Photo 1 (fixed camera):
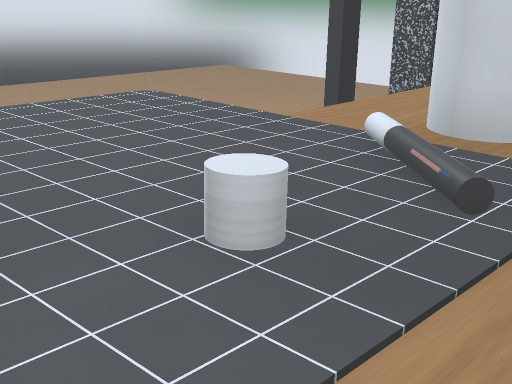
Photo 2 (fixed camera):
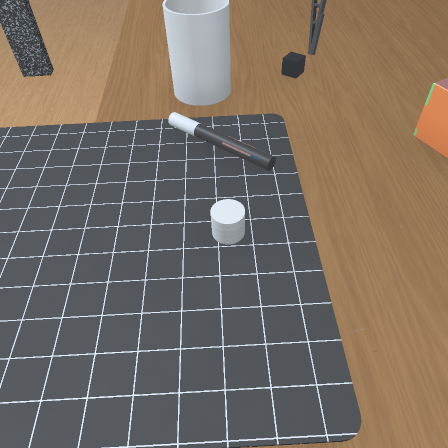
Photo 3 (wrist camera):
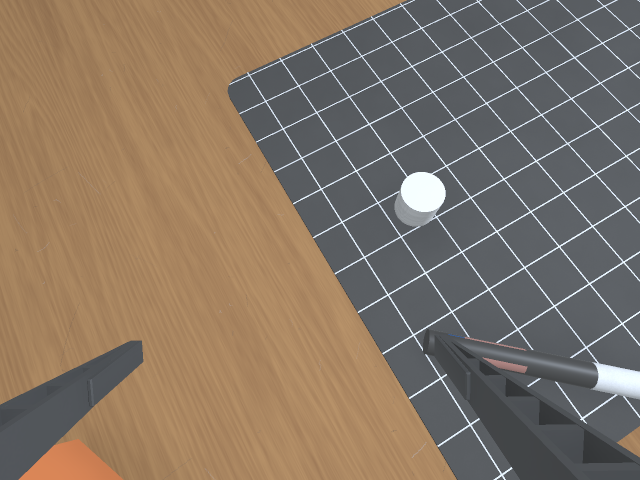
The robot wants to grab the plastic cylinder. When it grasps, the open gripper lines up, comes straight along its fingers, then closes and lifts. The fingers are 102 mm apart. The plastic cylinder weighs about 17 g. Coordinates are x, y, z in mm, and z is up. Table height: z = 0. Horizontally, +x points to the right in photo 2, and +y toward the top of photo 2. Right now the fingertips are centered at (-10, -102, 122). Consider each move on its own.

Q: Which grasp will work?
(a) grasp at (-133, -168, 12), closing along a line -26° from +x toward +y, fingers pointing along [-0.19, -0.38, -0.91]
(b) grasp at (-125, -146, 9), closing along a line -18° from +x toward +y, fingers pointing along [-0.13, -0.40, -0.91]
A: (a)
